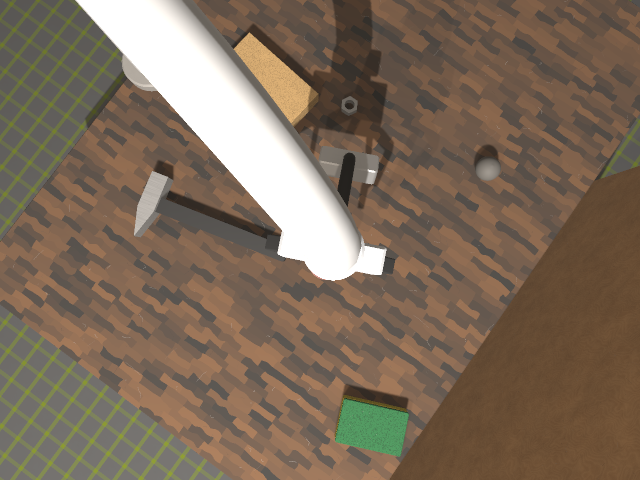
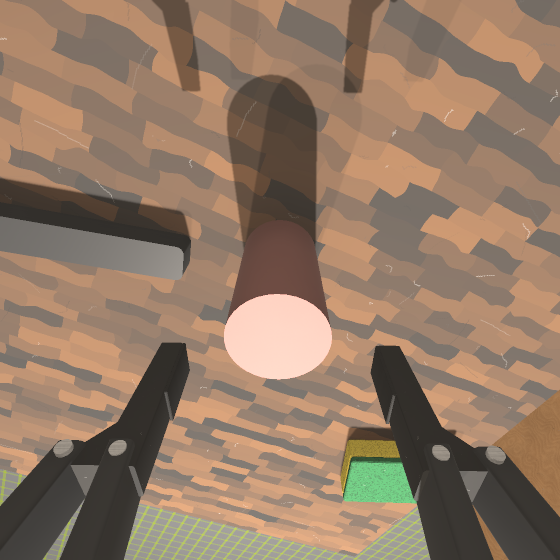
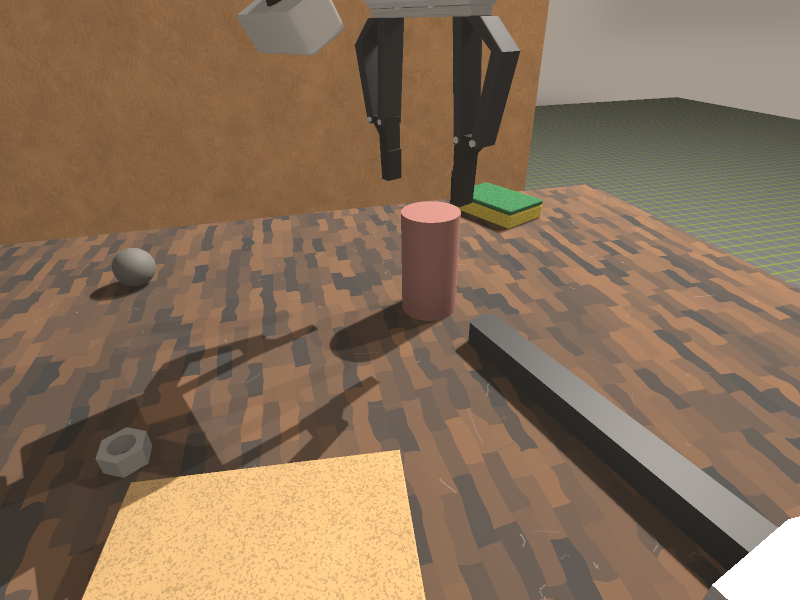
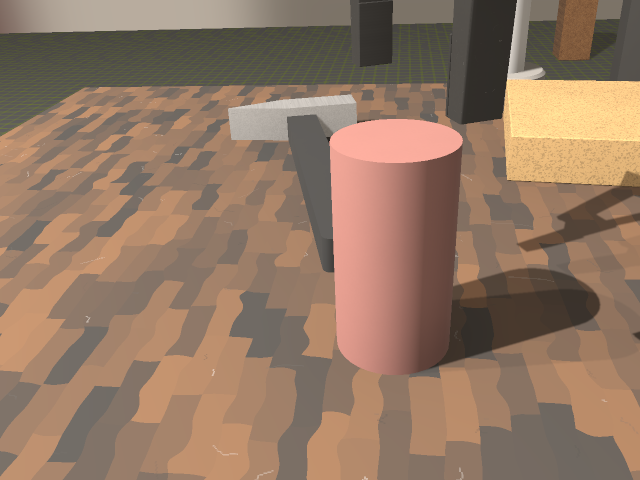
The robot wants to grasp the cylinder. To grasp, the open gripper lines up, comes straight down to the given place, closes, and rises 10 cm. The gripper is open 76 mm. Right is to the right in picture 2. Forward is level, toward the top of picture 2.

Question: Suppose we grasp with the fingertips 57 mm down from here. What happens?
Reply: It's held firmly, and lifts cleanly.
